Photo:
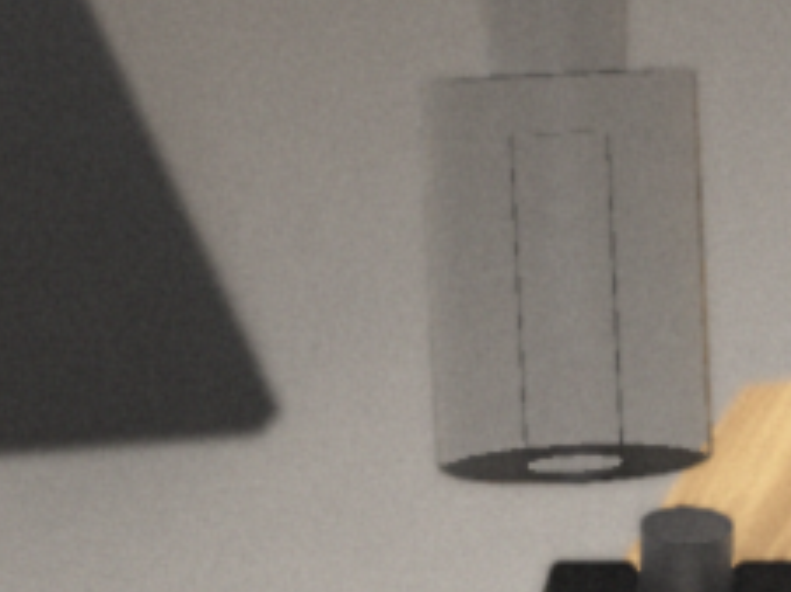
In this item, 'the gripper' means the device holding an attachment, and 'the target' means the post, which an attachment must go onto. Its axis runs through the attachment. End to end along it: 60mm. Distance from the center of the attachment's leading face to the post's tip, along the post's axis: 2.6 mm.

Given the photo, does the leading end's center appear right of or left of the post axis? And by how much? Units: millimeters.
left, 6.7 mm
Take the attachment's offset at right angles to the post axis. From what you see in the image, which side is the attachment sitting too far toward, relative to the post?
The left
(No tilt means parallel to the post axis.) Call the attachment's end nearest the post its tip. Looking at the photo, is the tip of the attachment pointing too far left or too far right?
It's pointing too far right.
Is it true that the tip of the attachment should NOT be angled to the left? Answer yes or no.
no
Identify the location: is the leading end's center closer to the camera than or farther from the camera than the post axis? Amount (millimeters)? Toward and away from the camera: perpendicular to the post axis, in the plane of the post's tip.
farther, 2.9 mm
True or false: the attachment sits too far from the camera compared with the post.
True
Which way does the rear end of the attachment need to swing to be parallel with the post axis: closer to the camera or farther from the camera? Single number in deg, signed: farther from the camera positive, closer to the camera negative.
-13.4
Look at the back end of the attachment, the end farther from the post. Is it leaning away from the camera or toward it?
Away
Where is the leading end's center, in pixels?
(574, 463)
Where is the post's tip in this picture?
(686, 524)
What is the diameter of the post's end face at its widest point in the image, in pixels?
96 px
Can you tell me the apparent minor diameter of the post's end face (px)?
38 px
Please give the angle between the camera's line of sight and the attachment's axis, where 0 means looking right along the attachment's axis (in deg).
81.4 degrees
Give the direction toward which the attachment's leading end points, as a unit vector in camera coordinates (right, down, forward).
[0.05, 1.00, 0.06]
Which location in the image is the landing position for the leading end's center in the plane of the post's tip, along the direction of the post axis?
(574, 503)
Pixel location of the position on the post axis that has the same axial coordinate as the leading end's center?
(687, 483)
